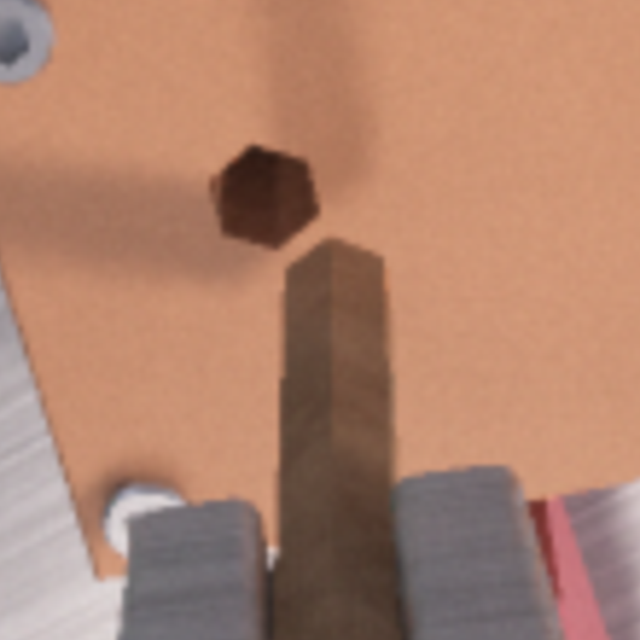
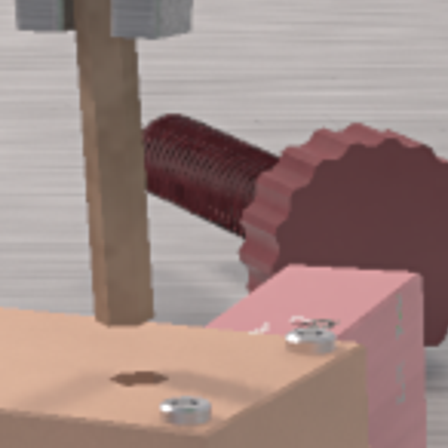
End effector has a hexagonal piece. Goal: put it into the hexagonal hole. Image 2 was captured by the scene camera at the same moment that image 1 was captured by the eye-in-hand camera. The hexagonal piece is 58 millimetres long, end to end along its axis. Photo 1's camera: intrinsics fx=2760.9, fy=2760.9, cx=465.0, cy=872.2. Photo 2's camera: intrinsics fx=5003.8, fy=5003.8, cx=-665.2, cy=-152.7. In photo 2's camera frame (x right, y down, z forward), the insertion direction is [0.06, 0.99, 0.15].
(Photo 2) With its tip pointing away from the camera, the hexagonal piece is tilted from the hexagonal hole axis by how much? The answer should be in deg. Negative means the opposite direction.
4.1

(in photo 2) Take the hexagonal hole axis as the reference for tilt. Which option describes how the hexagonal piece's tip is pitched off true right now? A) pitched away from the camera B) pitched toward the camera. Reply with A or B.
A

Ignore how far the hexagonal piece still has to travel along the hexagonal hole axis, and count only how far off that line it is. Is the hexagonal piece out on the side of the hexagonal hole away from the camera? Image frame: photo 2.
Yes

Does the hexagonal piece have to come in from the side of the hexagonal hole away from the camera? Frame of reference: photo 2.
Yes

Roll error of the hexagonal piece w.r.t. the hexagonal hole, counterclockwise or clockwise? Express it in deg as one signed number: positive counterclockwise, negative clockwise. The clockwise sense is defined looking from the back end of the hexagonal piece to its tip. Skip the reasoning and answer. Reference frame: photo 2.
-4.0

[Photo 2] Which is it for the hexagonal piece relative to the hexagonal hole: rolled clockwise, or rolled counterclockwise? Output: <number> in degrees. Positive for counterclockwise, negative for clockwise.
-4.0

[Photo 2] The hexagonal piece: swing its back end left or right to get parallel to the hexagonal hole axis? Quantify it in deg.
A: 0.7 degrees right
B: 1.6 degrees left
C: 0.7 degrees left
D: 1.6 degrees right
D
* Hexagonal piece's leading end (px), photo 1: (338, 289)
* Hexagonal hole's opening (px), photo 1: (264, 198)
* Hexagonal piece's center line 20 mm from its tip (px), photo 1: (339, 416)
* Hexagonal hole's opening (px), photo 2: (139, 378)
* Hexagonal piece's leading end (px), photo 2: (124, 318)
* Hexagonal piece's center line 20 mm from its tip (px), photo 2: (115, 176)
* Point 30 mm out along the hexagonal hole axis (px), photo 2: (131, 158)
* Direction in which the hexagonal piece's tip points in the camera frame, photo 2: [0.10, 0.97, 0.21]
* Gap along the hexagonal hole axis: 6.8 mm
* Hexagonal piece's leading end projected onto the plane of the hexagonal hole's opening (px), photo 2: (126, 367)
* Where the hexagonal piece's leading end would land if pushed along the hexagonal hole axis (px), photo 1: (335, 245)

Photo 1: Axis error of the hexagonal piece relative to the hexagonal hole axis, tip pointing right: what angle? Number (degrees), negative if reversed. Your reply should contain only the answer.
1.2
